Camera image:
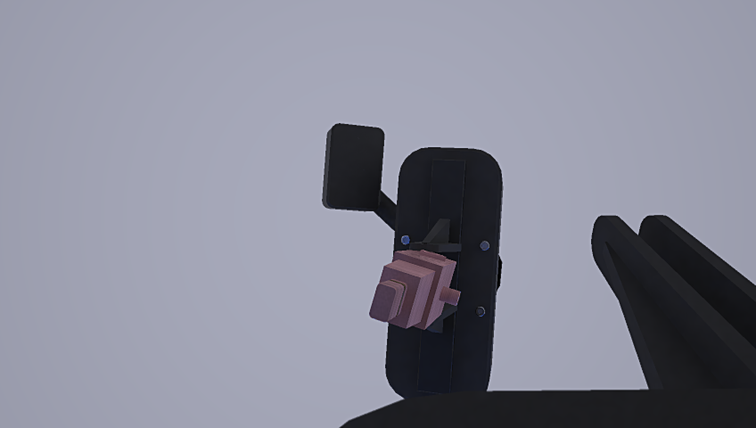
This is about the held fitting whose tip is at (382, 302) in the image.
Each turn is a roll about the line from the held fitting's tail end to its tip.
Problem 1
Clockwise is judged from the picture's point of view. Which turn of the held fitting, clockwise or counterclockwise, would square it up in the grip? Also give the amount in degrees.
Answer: counterclockwise, 12.6 deg
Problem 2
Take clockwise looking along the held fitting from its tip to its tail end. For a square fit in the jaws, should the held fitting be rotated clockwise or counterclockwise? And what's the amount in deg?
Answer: counterclockwise, 12.6 deg
